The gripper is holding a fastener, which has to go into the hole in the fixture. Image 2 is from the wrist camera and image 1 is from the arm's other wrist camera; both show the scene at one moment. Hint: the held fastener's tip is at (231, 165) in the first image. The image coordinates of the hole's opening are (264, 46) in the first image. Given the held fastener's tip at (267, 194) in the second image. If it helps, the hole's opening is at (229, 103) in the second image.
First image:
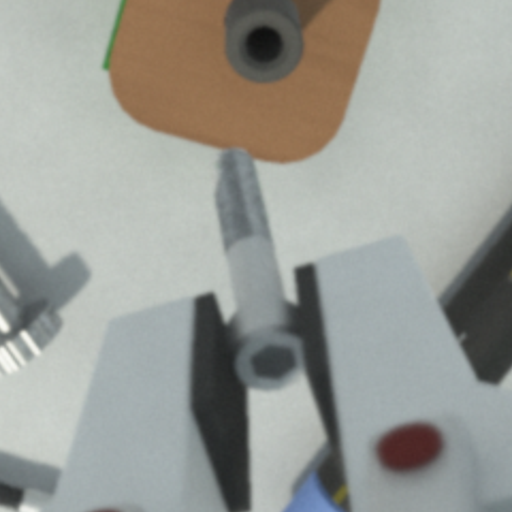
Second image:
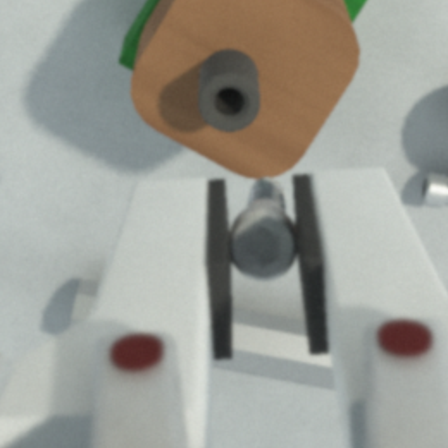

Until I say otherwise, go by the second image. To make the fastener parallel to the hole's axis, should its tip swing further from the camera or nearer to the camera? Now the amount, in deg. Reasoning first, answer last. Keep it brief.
If it were straight, the fastener would be seen about 27° from end-on
It's seen about 11° from end-on
Its tail end leans 27 - 11 = 16° nearer to the camera, so its tip points further from the camera
=> nearer, 16°
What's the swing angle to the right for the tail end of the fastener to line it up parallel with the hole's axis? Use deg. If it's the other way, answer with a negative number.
3
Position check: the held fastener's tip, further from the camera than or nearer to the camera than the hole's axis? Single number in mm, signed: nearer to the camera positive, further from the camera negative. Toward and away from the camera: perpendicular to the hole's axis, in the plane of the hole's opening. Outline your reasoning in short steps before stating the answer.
The second image: tip at (267, 194), hole at (229, 103)
The first image: tip at (231, 165), hole at (264, 46)
Let g be the gap along the axis, d the offset away from the second image's camera, and s the offset to the right in the second image
s ≈ 5.2 mm
In the second image it looks 12.3 mm out along the axis: 0.38 g + 0.93 d - 0.03 s = 12.3
In the first image it looks 12.5 mm out along the axis: 0.28 g - 0.94 d + 0.18 s = 12.5
Solving: g = 36.4 mm, d = -1.5 mm
=> 1.5
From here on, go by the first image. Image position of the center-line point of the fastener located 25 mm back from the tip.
(266, 326)
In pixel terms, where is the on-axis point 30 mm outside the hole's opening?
(271, 121)
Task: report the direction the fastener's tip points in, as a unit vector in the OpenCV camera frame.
[-0.10, -0.42, 0.90]
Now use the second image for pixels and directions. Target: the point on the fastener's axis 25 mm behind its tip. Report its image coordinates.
(263, 237)
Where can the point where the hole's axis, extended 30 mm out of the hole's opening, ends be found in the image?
(230, 183)
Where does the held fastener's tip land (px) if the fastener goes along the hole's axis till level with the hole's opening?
(259, 94)
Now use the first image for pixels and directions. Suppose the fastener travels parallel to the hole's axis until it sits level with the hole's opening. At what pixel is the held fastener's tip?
(230, 66)
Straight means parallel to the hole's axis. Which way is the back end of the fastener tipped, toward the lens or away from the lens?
Away from the lens
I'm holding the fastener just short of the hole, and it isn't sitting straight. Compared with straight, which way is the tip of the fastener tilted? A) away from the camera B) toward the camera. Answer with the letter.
B
